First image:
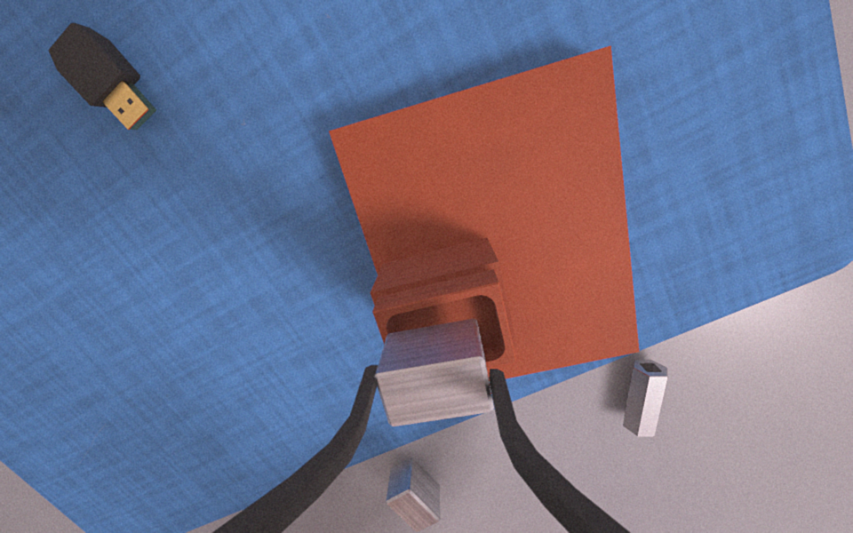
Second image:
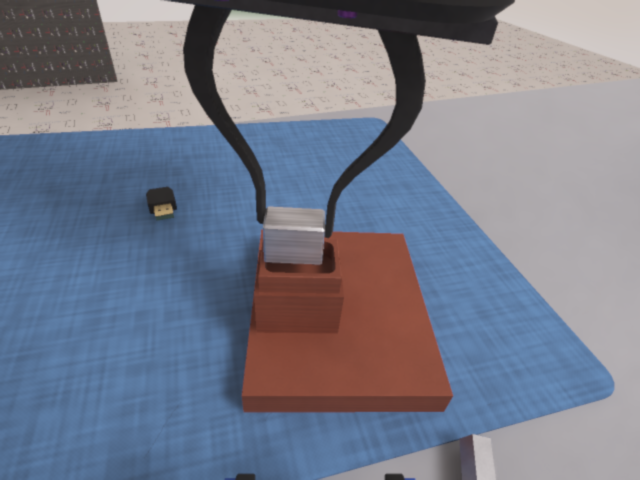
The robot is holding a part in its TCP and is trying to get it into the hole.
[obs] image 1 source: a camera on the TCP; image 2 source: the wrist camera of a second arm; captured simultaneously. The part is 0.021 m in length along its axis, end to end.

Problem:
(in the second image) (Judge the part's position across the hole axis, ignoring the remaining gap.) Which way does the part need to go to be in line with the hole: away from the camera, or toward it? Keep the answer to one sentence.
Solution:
It needs to go away from the camera.
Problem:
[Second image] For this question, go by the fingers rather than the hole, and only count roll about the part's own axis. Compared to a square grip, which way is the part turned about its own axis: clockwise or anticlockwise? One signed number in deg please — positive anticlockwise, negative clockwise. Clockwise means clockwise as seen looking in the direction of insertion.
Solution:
+14
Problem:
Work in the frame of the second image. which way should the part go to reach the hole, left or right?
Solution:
right
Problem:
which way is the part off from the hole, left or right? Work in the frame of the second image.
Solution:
left
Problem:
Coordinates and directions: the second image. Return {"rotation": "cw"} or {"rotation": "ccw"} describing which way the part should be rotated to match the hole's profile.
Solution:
{"rotation": "ccw"}
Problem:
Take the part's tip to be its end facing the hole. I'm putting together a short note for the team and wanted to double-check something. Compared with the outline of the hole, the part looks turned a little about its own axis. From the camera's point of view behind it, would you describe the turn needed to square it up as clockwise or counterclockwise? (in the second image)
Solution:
Counterclockwise
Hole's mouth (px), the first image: x=445, y=337
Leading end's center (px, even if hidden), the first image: x=436, y=348
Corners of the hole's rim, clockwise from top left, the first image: x=382, y=317, x=492, y=291, x=507, y=357, x=403, y=379
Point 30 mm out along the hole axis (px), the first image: x=448, y=411
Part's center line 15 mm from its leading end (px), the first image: x=435, y=380
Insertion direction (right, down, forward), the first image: [0.03, -0.34, 0.94]
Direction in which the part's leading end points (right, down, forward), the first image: [0.05, -0.32, 0.95]
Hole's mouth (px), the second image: x=300, y=256
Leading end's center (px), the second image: x=293, y=253
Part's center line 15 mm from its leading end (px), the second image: x=294, y=227
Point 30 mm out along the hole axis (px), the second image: x=303, y=203
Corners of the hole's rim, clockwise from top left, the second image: x=267, y=239, x=333, y=241, x=336, y=273, x=264, y=272
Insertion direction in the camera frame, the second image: [-0.07, 0.76, 0.65]
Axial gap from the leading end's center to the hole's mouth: 3 mm
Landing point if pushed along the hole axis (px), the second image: x=293, y=257
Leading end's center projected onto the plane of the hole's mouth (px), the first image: x=436, y=343
